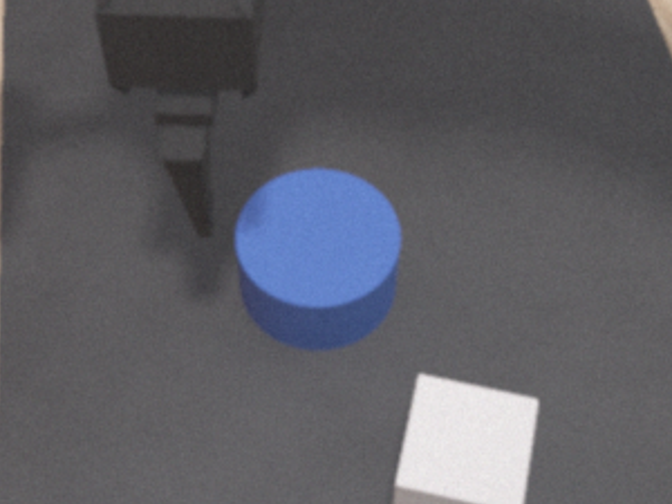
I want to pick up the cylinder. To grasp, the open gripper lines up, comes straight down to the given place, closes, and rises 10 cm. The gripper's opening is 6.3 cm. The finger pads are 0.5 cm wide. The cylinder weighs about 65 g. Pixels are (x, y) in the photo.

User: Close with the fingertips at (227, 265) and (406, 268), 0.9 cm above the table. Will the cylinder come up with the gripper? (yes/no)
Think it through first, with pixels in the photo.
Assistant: Way in: clear.
The fingers overlap it by 2.1 cm from their tips.
Width at the pads: 5.5 cm
Once gripped, the pads press on it head-on.
Weight: about 65 g
Center of mass: (318, 259), 0.1 cm horizontally from the middle of where it's gripped
The pads can hold that.
Answer: yes
